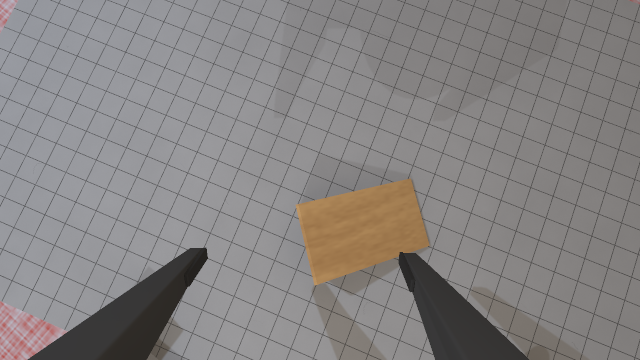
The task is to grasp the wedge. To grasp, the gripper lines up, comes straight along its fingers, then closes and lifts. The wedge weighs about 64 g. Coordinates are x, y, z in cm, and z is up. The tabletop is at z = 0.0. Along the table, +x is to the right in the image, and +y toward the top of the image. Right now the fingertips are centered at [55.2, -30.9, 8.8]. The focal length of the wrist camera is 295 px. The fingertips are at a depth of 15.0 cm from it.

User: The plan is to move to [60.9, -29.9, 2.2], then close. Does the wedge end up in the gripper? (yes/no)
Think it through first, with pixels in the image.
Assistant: Open fingertips: [321, 226] and [454, 228]
Their height above the table: 2.2 cm
Way in: a finger hits the wedge at [311, 241].
Answer: no
